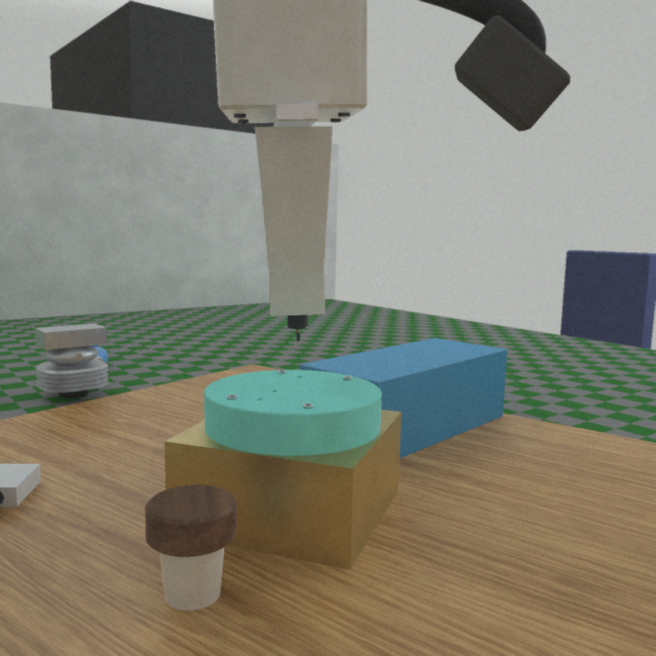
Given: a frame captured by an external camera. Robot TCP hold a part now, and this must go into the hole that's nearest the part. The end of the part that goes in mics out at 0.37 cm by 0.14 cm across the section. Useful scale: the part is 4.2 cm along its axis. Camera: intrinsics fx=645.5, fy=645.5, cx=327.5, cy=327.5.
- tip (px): (298, 340)
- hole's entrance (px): (299, 376)
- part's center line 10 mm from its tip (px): (297, 319)
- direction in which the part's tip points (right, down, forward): [0.02, 0.97, 0.24]
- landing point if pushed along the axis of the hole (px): (297, 376)
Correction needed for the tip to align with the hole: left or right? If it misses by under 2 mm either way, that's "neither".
neither
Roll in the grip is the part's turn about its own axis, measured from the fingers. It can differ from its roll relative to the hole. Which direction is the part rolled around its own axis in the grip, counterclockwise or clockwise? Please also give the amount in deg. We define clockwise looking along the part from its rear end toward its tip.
Can't tell exactly from this view: probably between 42° clockwise and 17° counterclockwise. A closer look or another angle would help.
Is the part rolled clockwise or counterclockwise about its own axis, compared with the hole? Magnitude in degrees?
Hard to tell from this view: probably between 46° clockwise and 13° counterclockwise. A closer look or another angle would help.
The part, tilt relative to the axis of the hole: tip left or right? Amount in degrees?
2° right
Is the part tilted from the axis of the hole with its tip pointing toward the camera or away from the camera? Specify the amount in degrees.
Hard to tell from this view: somewhere between 6° toward and 25° away. A closer look or another angle would help.
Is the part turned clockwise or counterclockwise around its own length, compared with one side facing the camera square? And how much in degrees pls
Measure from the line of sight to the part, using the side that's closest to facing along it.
Hard to tell from this view: probably between 47° clockwise and 12° counterclockwise. A closer look or another angle would help.
